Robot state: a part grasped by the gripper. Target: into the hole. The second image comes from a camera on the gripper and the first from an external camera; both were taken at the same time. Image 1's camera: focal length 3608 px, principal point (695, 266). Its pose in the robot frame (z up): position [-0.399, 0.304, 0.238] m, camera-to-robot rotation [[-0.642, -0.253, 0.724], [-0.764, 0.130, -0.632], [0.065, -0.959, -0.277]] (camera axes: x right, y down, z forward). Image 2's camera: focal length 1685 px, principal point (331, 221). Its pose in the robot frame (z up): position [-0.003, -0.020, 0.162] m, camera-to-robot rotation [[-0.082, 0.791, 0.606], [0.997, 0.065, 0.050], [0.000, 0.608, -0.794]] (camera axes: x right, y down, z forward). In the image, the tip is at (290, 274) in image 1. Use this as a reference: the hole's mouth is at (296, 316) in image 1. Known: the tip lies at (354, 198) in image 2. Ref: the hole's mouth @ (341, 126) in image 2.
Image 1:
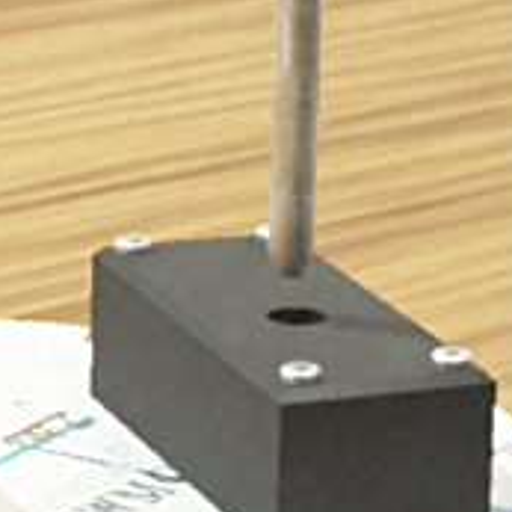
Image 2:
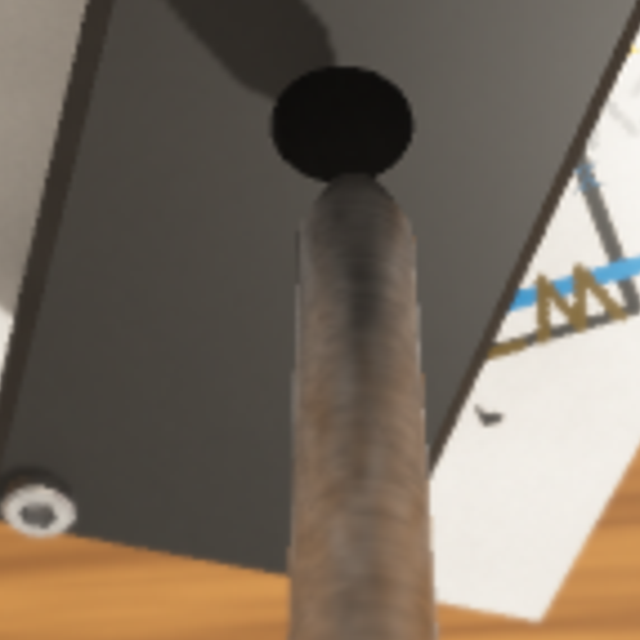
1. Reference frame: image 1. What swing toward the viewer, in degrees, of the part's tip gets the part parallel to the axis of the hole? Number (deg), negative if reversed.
0
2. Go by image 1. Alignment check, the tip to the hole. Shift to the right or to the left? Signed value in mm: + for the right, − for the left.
+1.3
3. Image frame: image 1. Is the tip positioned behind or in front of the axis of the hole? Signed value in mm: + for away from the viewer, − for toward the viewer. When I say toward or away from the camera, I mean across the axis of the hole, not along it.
+0.3
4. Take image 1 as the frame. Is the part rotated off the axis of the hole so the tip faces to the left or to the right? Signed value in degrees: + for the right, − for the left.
0
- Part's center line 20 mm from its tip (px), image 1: (294, 154)
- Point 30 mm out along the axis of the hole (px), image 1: (303, 136)
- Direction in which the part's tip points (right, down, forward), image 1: [-0.07, 0.96, 0.28]
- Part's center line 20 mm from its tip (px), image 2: (358, 406)
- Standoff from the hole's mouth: 6.9 mm
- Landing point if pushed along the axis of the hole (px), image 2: (353, 139)
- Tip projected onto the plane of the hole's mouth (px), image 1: (288, 315)
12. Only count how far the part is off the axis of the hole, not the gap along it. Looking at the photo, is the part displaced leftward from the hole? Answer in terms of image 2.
No
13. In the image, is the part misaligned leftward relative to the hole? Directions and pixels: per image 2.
No
